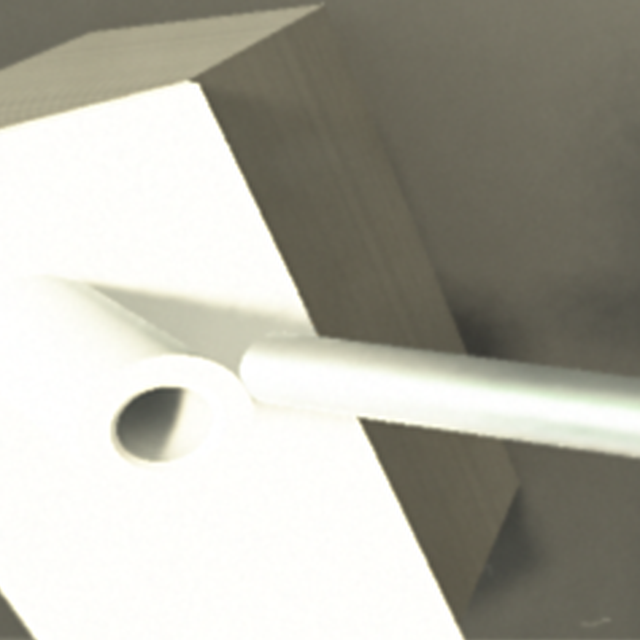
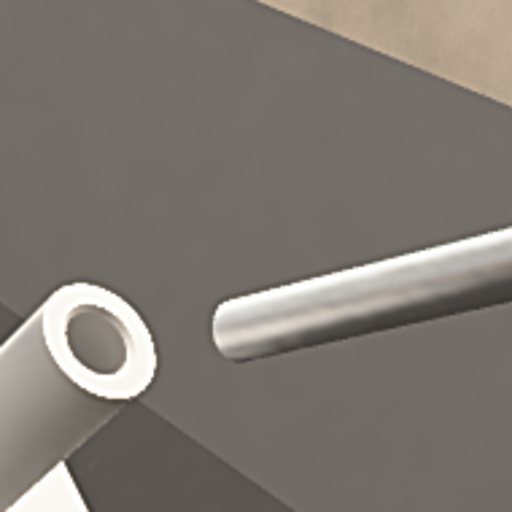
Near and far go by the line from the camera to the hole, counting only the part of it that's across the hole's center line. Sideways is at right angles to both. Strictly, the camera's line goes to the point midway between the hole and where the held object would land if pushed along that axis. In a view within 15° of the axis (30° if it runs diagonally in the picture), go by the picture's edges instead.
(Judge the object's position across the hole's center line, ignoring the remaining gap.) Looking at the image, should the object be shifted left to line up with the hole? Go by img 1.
Yes

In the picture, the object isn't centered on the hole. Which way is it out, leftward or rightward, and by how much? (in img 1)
Rightward, 6 mm

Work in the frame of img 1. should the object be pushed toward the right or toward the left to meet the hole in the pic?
toward the left

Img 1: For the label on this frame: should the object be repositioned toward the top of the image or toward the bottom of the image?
Bottom

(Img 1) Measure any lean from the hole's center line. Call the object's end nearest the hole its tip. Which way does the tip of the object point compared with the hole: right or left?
Left
